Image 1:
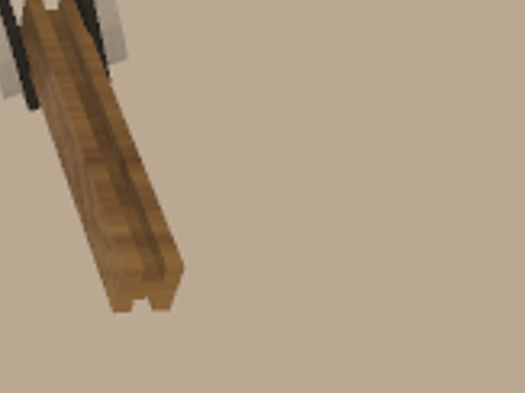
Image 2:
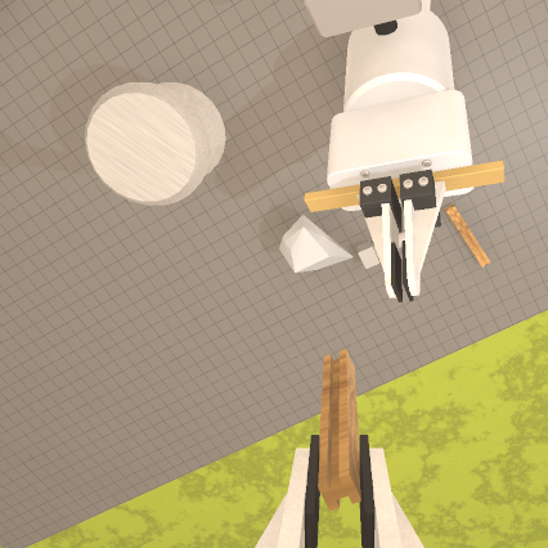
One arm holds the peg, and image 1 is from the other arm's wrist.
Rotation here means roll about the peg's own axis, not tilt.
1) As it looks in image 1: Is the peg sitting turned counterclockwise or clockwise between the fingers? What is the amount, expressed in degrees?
Clockwise, 22.0°
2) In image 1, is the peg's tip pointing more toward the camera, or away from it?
Toward
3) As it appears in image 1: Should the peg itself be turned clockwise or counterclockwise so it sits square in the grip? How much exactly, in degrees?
Counterclockwise, 22.0°
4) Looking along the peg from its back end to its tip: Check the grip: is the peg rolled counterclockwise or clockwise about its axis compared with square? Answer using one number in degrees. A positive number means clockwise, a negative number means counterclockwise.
-22.0
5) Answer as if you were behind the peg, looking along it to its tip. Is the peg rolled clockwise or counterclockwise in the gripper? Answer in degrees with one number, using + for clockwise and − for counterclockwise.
-22.0
